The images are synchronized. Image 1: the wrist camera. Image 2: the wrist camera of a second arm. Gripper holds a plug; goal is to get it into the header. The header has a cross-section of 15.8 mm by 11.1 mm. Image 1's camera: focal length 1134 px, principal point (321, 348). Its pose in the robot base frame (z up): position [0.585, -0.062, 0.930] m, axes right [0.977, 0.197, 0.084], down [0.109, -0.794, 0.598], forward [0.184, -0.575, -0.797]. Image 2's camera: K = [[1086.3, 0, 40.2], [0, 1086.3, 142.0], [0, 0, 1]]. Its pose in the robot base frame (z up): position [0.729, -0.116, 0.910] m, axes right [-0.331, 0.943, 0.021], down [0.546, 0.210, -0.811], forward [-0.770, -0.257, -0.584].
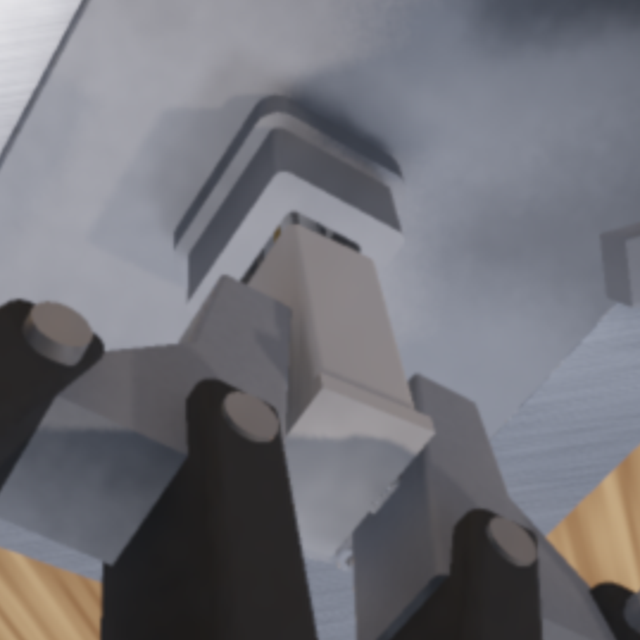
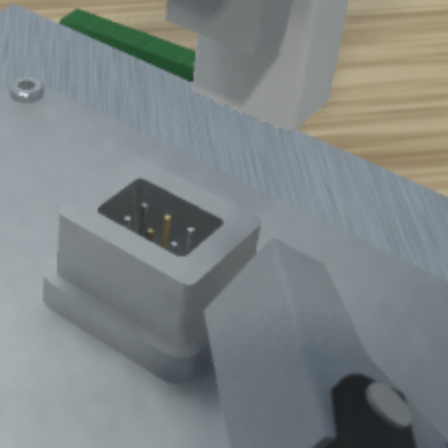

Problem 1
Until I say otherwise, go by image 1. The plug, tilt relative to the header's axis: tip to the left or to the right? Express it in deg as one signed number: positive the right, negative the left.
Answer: -1.7
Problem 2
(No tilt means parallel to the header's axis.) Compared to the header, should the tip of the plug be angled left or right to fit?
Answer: Right.
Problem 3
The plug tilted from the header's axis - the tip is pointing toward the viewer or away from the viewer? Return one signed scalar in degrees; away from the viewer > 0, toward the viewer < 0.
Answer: -1.2
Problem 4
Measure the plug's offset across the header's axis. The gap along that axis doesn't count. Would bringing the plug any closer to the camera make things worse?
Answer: Yes
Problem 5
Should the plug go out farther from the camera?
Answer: Yes
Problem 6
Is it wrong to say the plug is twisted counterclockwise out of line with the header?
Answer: No
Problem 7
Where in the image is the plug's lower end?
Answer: (296, 295)
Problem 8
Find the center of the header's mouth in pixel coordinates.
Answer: (294, 274)
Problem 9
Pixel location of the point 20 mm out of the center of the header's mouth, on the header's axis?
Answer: (305, 370)
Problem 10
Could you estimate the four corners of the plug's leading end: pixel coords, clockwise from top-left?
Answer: (289, 219), (378, 260), (302, 364), (216, 329)
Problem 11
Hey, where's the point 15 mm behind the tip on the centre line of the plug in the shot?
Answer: (311, 385)
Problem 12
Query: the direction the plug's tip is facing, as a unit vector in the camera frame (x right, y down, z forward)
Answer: [-0.11, -0.61, 0.78]
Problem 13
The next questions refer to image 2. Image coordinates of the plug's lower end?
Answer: (260, 94)
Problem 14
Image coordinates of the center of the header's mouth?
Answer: (159, 215)
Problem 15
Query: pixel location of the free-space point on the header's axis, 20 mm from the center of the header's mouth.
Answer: (172, 101)
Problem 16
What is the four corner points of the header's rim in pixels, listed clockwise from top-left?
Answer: (93, 210), (139, 176), (226, 221), (182, 259)
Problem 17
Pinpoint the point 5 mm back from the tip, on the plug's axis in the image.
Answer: (264, 63)
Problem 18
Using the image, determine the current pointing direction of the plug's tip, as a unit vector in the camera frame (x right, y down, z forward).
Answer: [0.00, 0.79, 0.61]
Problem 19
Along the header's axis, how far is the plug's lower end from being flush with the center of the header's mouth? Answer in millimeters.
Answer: 22 mm
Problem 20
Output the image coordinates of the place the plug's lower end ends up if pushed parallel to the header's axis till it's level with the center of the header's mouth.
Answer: (239, 219)
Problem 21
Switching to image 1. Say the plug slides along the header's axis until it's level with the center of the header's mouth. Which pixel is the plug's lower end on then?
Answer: (284, 195)
